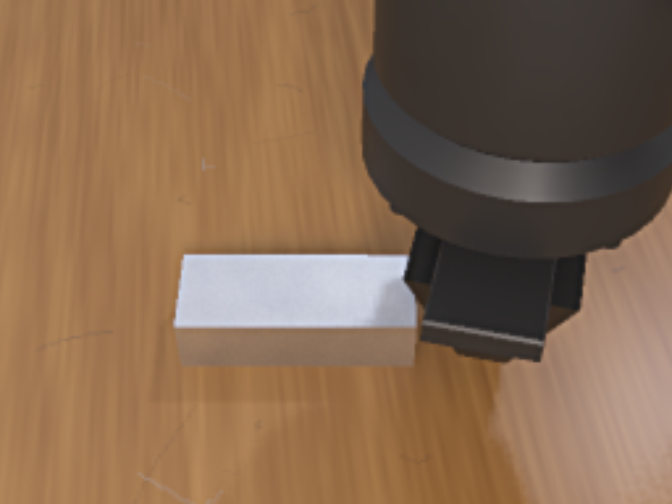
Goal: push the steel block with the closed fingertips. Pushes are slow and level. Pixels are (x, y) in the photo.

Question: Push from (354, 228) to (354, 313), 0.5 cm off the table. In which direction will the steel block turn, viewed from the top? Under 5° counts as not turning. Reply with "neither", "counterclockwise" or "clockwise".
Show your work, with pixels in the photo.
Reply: In the photo, it goes mostly down.
The center of mass is at (298, 310). Projected to the push's height, it's at (298, 317).
The push's line passes right of the center of mass.
Pushing down, right of the center of mass, turns it clockwise.
Answer: clockwise
